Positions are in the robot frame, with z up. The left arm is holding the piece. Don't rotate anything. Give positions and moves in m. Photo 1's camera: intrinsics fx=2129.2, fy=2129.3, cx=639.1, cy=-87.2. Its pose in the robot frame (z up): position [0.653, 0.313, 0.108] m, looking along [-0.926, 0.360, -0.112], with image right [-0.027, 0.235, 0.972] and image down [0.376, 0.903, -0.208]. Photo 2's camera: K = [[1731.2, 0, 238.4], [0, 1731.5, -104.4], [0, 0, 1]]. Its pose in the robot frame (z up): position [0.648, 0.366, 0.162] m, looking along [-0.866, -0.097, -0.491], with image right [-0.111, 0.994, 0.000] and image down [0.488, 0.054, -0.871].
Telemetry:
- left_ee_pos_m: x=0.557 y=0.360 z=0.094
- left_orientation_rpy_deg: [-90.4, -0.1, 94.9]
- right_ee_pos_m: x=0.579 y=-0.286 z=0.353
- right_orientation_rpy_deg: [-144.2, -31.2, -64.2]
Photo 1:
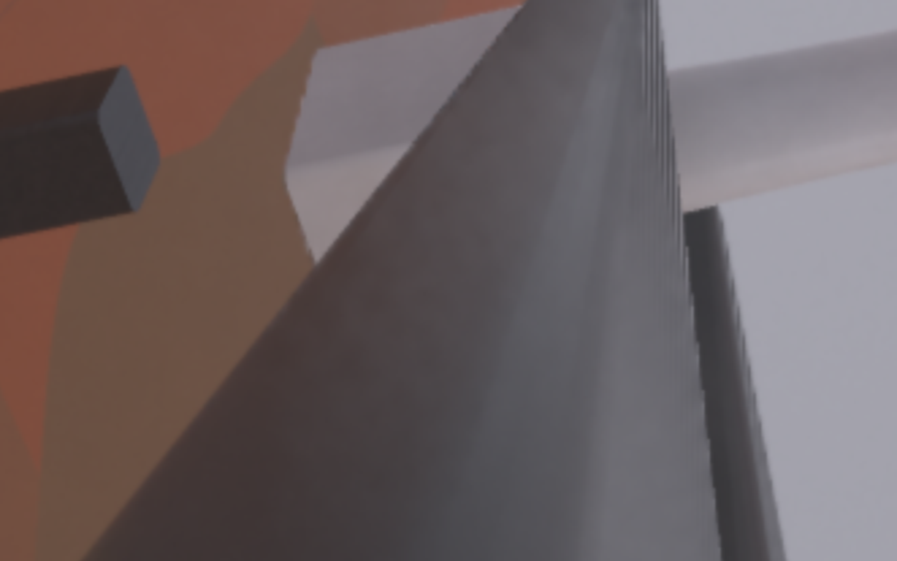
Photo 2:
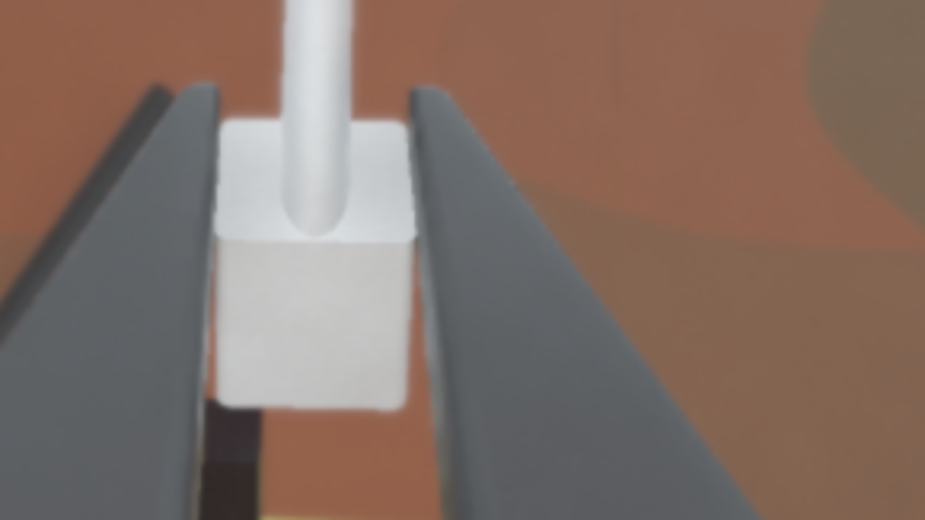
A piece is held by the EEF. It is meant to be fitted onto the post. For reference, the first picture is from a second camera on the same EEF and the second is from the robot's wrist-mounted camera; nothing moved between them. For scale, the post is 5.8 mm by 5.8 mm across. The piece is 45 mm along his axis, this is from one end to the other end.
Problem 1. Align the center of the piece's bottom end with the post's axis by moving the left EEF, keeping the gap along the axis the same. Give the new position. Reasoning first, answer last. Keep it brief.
Now at x=0.557 y=0.360 z=0.094
Move by x=0.000 y=-0.006 z=0.000
x: 0.557 + 0.000 = 0.557
y: 0.360 - 0.006 = 0.354
z: 0.094 + 0.000 = 0.094
Answer: x=0.557 y=0.354 z=0.094
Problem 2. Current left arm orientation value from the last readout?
[-90.4, -0.1, 94.9]
